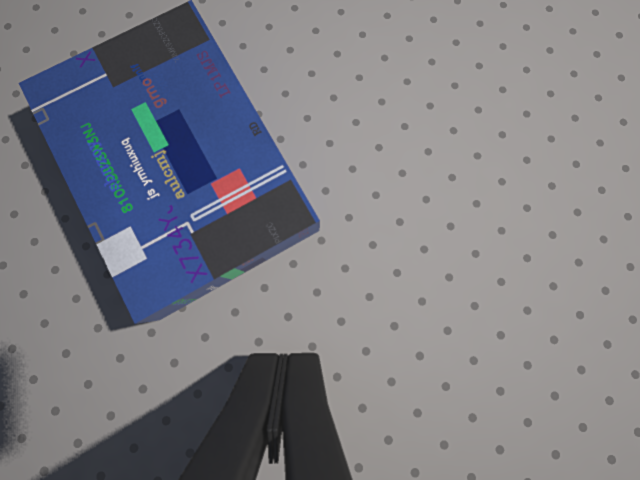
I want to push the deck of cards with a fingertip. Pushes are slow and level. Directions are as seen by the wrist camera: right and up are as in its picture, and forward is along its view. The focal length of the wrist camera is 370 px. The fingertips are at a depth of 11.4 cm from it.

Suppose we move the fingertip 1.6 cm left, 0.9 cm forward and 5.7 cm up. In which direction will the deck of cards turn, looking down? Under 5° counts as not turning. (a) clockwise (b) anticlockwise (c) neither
b

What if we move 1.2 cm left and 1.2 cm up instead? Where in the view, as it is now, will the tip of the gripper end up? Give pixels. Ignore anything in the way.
(244, 327)
